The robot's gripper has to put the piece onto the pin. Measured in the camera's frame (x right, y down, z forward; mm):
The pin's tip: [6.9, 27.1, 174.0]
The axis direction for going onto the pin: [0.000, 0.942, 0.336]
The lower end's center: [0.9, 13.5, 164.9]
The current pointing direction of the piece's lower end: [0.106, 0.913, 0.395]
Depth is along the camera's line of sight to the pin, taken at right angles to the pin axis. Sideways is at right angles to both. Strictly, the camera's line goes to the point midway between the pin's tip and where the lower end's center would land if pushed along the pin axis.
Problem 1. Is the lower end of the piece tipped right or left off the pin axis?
right
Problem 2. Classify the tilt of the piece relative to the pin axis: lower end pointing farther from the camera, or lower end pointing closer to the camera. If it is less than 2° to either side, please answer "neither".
farther
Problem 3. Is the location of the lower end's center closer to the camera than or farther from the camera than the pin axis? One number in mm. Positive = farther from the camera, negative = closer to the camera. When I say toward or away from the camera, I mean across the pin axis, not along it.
-4.2
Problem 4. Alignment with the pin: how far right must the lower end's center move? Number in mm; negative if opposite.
5.9
